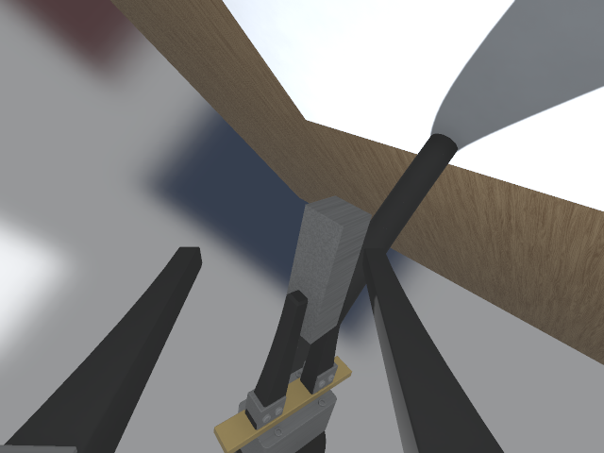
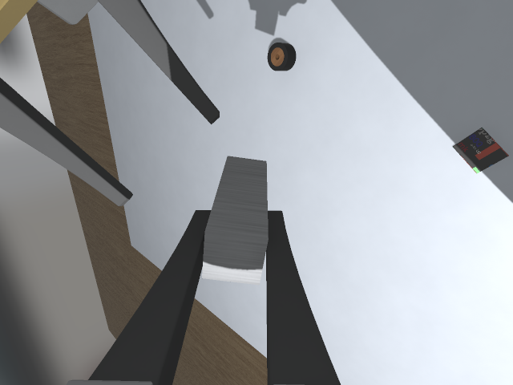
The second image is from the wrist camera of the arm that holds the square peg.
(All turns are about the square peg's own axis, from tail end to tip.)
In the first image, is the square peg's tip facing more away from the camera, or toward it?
Toward
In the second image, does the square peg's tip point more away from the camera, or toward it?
Away
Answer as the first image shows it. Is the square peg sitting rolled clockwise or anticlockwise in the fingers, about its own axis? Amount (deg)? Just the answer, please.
Anticlockwise, 8 degrees
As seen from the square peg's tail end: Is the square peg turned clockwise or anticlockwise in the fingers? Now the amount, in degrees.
Clockwise, 8 degrees
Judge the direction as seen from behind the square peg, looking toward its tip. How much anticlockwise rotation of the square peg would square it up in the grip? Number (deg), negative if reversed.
8
